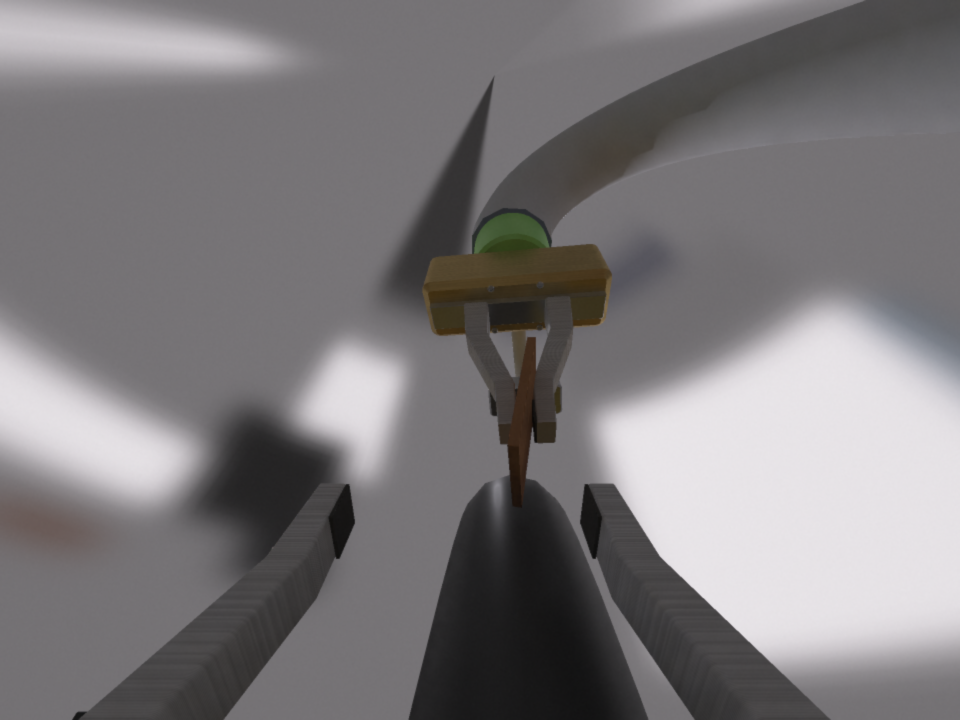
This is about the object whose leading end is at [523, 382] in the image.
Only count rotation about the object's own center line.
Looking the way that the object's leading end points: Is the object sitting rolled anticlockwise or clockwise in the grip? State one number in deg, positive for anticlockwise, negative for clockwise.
+11
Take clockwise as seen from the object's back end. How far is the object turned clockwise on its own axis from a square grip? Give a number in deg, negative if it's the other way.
-11
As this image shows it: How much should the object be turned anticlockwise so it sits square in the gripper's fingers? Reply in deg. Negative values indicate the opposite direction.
+11
